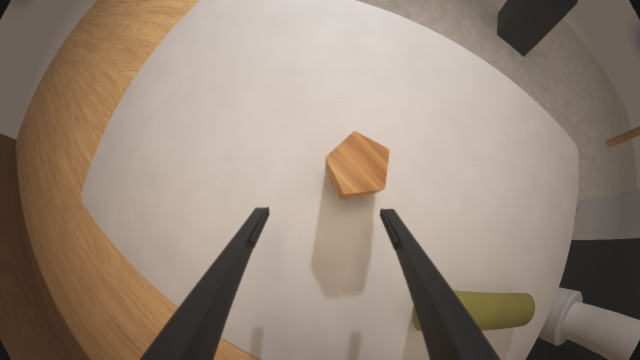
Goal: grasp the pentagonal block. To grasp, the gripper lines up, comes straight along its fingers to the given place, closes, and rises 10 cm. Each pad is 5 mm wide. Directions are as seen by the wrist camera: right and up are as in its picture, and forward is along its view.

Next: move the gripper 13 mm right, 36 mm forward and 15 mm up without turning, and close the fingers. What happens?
It's held firmly, and lifts cleanly.
